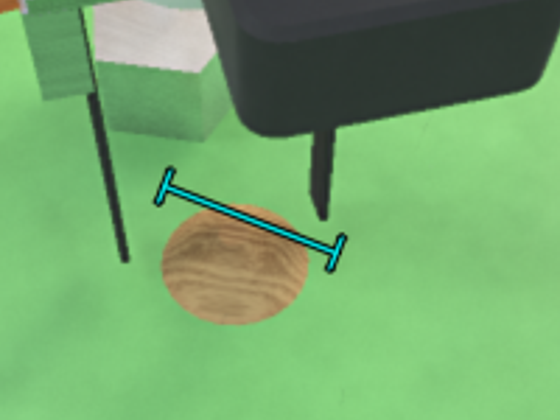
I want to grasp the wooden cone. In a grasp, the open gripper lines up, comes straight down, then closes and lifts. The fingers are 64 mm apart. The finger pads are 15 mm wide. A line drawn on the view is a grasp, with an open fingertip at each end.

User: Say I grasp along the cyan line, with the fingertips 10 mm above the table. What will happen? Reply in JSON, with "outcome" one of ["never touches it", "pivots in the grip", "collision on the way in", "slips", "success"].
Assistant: {"outcome": "slips"}
